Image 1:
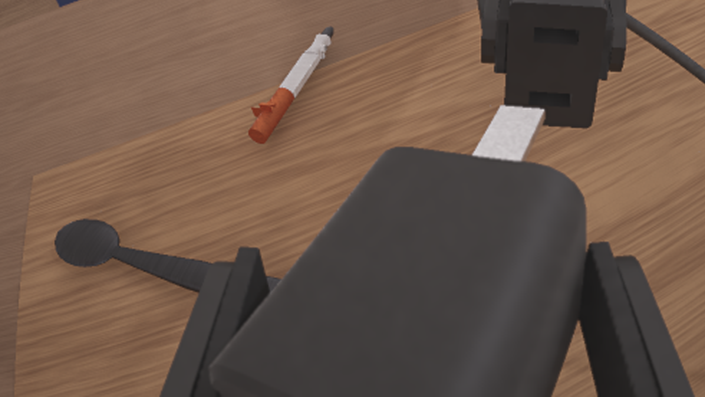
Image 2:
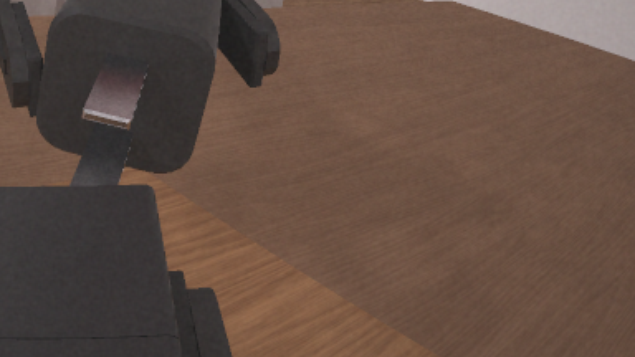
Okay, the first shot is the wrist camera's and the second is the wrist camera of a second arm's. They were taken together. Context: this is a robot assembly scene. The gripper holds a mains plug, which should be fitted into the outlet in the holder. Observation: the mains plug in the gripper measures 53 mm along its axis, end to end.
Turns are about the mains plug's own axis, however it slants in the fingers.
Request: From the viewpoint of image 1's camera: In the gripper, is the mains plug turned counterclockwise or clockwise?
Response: counterclockwise
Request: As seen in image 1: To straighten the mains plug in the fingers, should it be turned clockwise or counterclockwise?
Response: clockwise
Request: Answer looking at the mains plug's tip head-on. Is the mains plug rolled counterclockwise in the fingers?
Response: no
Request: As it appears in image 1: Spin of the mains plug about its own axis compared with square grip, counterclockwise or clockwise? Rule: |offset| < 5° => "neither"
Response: counterclockwise
